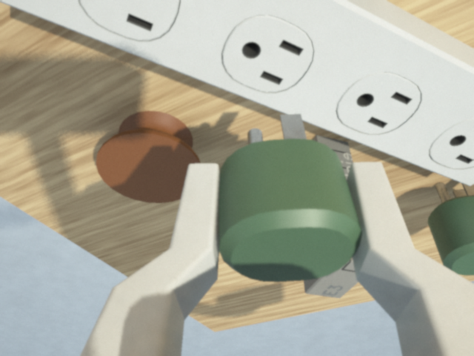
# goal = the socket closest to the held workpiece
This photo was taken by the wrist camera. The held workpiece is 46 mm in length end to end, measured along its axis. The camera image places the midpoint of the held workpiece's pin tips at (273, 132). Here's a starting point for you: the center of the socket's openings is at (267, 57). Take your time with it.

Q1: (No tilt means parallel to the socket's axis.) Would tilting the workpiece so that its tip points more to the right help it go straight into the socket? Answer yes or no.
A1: yes

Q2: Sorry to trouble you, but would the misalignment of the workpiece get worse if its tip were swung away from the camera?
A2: Yes

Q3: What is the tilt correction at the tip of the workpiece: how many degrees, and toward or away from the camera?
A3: 2° toward the camera

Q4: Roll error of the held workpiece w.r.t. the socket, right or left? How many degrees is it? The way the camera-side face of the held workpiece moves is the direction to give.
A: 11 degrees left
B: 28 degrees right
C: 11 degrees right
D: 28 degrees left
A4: D

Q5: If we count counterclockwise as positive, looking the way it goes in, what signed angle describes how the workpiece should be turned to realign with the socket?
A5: -28°

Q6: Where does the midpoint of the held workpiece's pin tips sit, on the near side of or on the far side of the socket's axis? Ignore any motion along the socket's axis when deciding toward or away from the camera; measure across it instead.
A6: Far side
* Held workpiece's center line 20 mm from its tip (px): (279, 177)
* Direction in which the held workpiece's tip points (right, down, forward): [-0.04, -0.73, 0.69]
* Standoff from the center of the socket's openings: 20.0 mm
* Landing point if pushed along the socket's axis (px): (269, 93)
